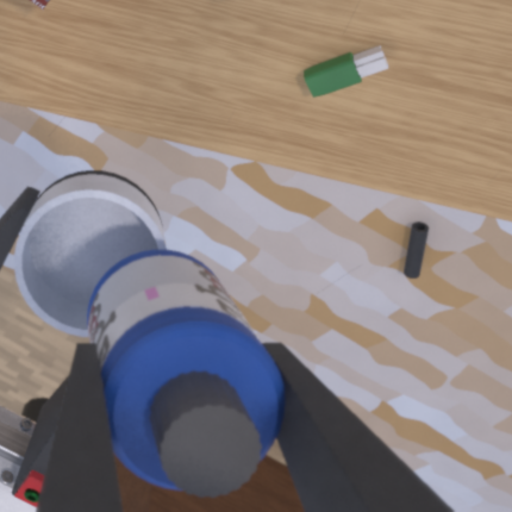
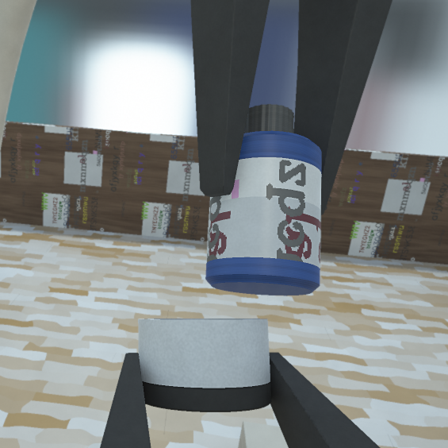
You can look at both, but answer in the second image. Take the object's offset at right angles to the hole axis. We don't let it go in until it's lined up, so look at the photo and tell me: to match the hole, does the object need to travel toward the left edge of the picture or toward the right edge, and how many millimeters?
Toward the left edge, 18.1 mm
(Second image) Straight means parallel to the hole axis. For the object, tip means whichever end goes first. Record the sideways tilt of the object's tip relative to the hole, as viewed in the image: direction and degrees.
Left, 5°
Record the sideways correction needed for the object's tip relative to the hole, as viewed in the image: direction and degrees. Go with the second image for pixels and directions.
Right, 5°
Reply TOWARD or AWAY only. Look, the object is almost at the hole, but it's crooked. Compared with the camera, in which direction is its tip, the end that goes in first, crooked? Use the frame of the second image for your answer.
TOWARD
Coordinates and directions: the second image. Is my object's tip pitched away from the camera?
No.
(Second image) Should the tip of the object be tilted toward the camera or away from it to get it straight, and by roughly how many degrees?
Away from the camera, 4°
